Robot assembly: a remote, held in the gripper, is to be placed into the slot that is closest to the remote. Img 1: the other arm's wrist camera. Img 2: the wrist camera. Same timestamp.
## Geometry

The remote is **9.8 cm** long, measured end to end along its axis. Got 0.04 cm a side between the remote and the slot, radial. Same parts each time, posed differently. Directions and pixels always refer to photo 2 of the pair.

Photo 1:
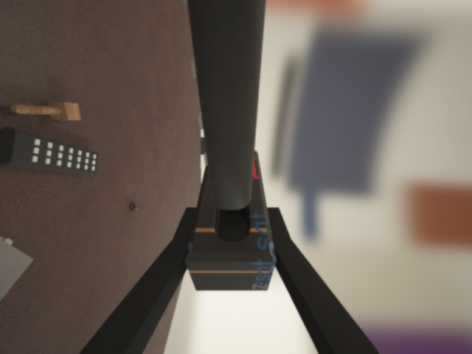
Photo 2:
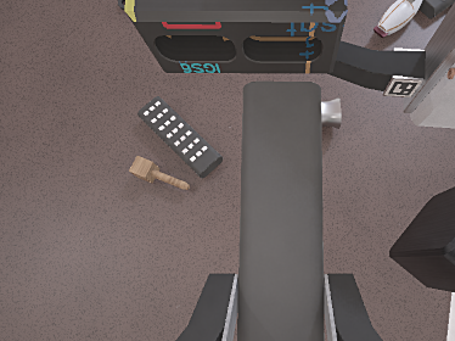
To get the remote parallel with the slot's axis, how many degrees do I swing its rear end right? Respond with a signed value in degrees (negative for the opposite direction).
0
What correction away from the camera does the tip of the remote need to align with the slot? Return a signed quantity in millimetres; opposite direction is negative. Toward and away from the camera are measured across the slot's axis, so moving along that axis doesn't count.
0
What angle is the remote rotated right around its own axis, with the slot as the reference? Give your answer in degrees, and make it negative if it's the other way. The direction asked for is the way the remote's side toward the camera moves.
0
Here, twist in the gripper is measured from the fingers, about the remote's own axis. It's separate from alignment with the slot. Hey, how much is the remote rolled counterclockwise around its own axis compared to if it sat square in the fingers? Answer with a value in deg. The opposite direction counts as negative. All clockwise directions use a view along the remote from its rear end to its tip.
0
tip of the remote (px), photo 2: (282, 90)
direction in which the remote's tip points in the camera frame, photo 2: [0.00, -0.99, 0.13]

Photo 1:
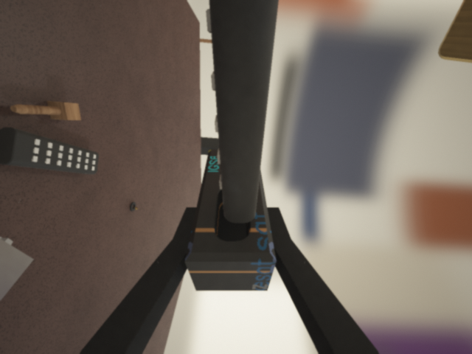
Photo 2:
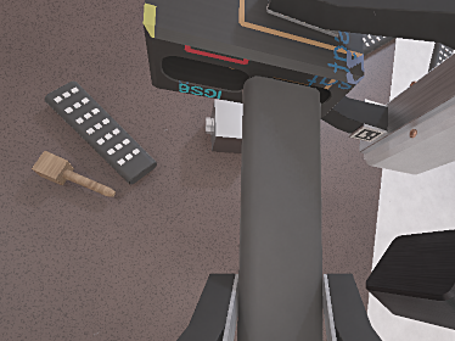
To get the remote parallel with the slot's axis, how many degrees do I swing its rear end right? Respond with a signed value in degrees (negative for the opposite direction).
0
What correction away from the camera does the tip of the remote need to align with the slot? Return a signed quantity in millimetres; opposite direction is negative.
5
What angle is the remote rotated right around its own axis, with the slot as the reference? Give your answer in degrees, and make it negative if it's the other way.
0
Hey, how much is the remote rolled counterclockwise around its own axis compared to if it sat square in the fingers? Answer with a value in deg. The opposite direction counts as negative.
-20
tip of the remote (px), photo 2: (282, 90)
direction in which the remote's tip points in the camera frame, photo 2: [0.00, -0.99, 0.13]

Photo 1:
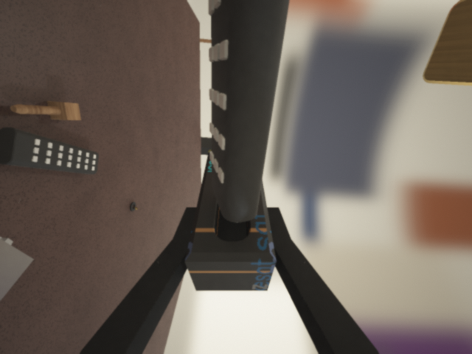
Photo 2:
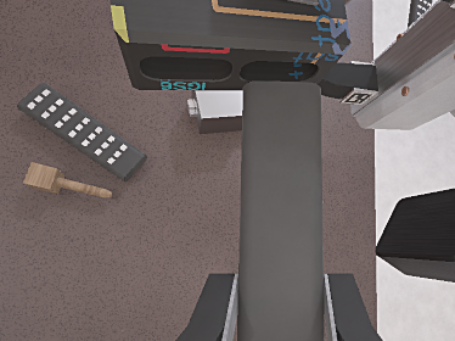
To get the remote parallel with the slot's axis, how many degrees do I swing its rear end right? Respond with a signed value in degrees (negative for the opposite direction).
8
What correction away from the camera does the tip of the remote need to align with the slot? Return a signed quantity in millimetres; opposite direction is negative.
0
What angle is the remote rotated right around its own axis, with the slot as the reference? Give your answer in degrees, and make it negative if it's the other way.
-18
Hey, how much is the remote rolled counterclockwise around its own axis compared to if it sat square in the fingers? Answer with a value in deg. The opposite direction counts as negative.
-1
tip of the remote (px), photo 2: (282, 90)
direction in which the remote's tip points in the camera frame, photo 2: [0.00, -0.99, 0.13]
